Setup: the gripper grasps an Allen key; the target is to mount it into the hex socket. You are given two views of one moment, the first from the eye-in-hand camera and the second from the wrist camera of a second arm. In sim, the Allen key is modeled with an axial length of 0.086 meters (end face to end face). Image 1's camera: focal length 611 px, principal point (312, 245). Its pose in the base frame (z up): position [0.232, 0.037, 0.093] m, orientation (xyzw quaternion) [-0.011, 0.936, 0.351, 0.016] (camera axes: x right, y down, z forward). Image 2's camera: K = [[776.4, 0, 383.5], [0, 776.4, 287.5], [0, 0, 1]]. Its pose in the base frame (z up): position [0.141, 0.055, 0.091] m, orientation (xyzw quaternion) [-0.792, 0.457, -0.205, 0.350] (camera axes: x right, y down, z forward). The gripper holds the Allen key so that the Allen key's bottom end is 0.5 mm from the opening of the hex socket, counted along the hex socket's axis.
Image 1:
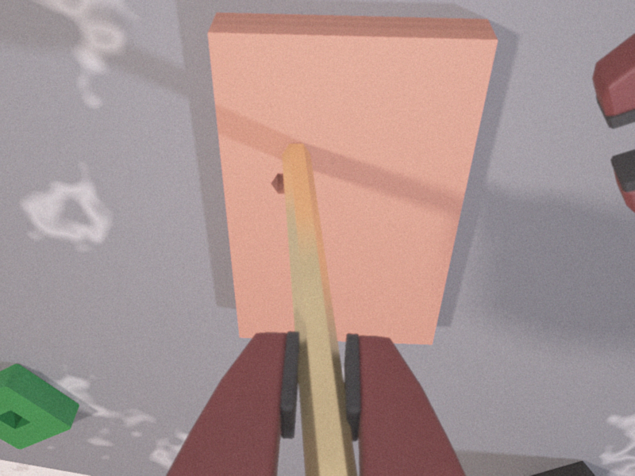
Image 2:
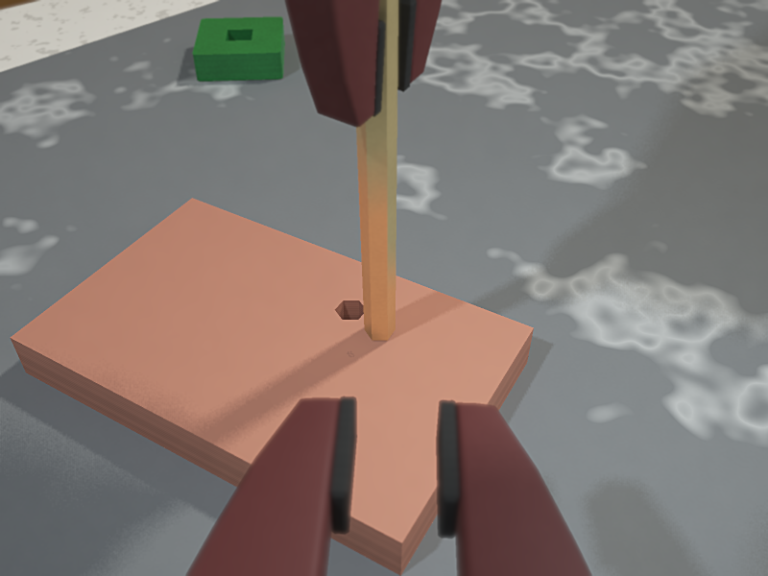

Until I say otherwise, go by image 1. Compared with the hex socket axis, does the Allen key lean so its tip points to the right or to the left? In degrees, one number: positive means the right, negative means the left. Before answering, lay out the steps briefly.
Tip at (296, 153)
50 mm back along its center line: (313, 308)
If it were straight, that would be at (278, 320)
The difference has a component of 32.8 px to the right
At about 6.17 px/mm, that's 32.8 / 6.17 = 5.3 mm
Its tail end leans asin(5.3 / 50) = 6° that way, so its tip points to the left
=> -6

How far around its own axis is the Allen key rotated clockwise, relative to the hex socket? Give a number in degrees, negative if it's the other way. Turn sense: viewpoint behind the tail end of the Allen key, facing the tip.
0

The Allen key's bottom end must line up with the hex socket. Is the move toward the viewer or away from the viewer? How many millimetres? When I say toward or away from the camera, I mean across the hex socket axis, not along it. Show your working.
Image 1: tip at (296, 153), hex socket at (285, 183)
Image 2: tip at (379, 330), hex socket at (350, 309)
Let g be the gap along the axis, d the offset away from image 1's camera, and s the offset to the right in image 1
s ≈ 1.7 mm
In image 1 it looks -7.0 mm out along the axis: 0.58 g + 0.81 d - 0.01 s = -7.0
In image 2 it looks 5.9 mm across the axis (right is positive): -0.77 d - 0.63 s = 5.9
Solving: g = 0.6 mm, d = -9.1 mm
=> away, 9.1 mm

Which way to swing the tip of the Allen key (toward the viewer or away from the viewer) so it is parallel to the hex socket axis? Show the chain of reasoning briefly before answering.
If it were straight, the Allen key would be seen about 33° from end-on
It's seen about 30° from end-on
Its tail end leans 33 - 30 = 3° toward the viewer, so its tip points away from the viewer
=> toward
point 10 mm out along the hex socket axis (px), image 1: (281, 210)
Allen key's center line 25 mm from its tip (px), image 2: (378, 246)
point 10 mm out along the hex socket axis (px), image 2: (349, 274)
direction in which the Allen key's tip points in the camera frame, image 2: [0.01, 0.65, 0.76]
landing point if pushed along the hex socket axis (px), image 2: (379, 332)
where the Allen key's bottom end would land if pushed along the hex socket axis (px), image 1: (296, 152)
